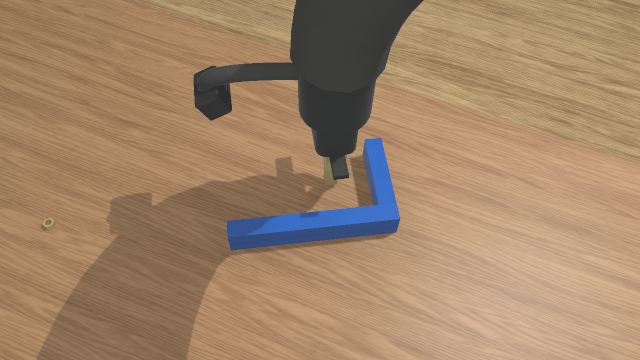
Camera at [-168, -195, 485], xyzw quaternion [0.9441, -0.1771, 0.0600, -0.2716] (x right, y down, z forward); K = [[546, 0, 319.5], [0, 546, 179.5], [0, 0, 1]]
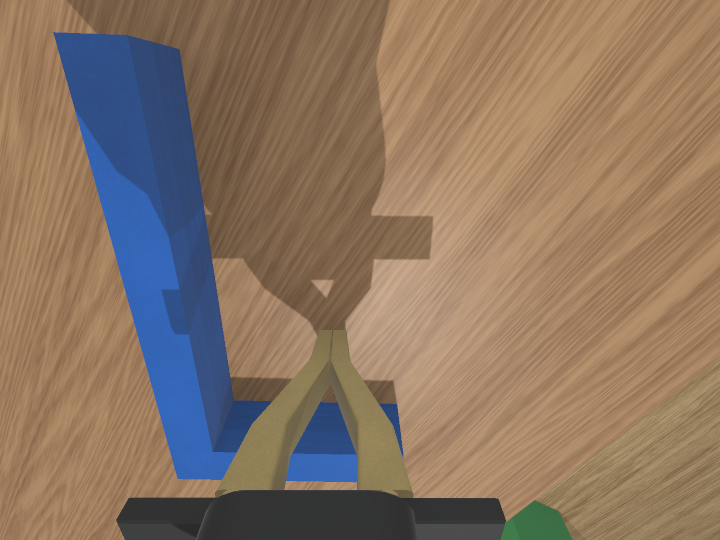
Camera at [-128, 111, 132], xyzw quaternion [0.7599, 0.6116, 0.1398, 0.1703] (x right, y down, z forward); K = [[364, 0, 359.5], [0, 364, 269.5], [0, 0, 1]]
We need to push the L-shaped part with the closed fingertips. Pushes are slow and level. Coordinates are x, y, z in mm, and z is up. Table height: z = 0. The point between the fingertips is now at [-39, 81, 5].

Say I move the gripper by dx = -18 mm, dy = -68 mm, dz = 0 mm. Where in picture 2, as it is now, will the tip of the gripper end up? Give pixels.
[165, 337]

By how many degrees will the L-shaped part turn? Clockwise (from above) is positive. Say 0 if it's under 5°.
0

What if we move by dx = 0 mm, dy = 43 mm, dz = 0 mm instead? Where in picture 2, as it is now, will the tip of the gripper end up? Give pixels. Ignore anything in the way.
[434, 323]

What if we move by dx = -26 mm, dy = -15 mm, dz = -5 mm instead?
[282, 292]

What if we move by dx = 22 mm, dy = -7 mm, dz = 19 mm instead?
[325, 416]

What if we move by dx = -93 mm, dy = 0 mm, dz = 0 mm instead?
[261, 107]
